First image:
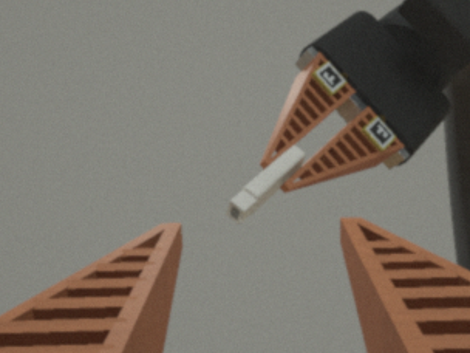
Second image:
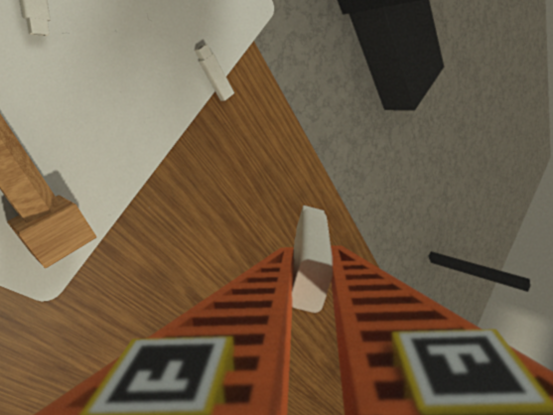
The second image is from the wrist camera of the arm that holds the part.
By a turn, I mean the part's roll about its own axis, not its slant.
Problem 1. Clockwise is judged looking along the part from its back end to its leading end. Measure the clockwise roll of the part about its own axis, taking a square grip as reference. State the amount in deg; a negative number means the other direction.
17.6
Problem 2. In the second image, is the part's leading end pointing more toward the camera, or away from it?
Away
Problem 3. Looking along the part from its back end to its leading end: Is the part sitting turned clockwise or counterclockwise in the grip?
Clockwise
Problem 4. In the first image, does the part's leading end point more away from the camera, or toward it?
Toward
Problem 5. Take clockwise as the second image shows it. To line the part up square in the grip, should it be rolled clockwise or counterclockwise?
Counterclockwise
